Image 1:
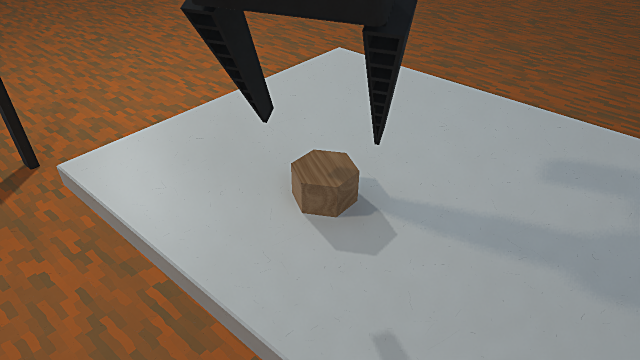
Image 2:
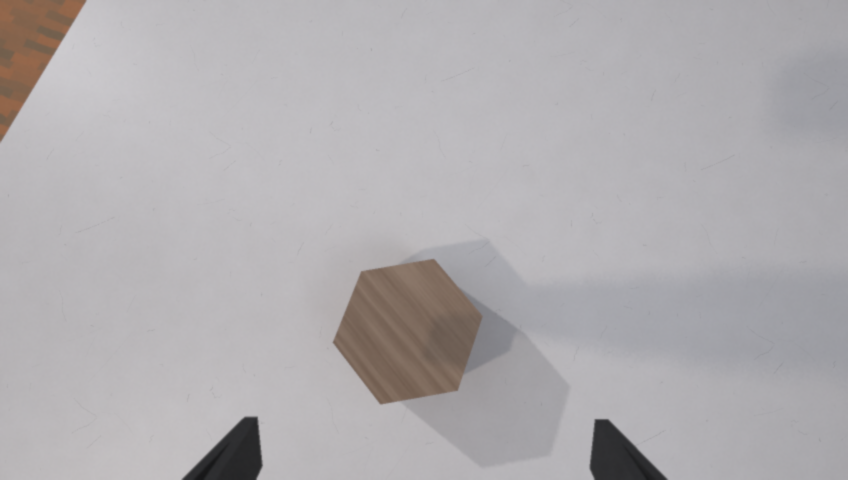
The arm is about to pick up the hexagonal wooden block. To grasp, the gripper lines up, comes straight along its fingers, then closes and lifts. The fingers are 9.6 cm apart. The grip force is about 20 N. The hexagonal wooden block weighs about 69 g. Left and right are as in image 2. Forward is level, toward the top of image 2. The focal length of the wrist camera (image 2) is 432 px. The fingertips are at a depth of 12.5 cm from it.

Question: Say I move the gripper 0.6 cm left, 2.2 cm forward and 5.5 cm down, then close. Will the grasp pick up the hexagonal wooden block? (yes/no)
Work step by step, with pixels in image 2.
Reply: Open fingertips: (298, 351) and (523, 352)
Their height above the table: 4.8 cm
Way in: clear.
Between the pads: nothing. They close 0.8 cm short of it.
Answer: no

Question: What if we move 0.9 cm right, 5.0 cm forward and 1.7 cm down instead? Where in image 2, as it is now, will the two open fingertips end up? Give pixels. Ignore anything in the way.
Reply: (315, 276) and (589, 277)

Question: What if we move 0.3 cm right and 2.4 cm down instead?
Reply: (296, 423) and (575, 425)

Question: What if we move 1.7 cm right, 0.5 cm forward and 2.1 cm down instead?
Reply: (333, 411) and (617, 413)
